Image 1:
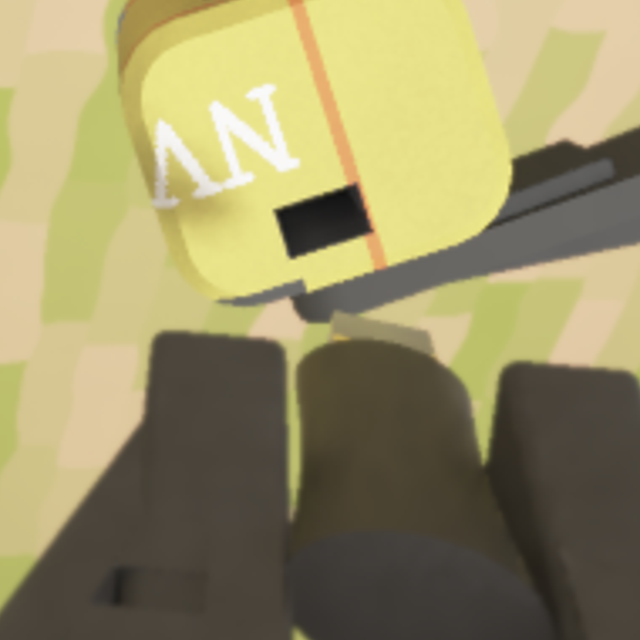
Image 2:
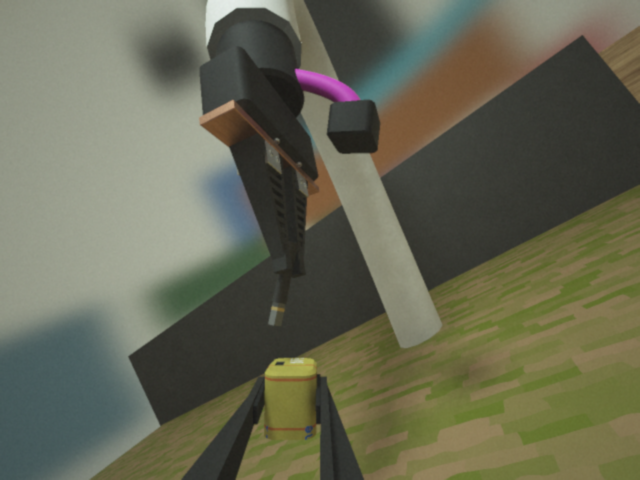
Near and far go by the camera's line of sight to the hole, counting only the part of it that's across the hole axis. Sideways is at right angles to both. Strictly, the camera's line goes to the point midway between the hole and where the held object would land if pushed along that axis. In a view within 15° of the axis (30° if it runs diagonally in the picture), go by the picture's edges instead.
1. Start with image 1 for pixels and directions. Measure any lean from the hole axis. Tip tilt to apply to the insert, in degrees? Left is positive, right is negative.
+4°
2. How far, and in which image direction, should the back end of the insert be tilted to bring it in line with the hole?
4° to the right
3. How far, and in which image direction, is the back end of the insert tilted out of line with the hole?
4° to the left
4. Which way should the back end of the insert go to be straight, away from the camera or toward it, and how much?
Away from the camera, 11 degrees.
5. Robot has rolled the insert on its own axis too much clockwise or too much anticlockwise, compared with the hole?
clockwise
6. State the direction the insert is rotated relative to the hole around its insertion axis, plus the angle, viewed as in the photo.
clockwise, 28°
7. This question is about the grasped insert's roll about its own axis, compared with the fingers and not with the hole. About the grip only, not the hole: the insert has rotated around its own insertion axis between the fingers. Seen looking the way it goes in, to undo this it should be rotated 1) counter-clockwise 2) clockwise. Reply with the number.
1
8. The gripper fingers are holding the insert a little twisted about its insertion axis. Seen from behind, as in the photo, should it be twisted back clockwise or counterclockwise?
Counterclockwise
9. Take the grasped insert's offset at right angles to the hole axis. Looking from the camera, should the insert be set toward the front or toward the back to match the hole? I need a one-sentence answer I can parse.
It should be set toward the front.
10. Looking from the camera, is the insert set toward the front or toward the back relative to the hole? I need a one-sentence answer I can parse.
It is set toward the back.
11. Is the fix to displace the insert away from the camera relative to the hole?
No
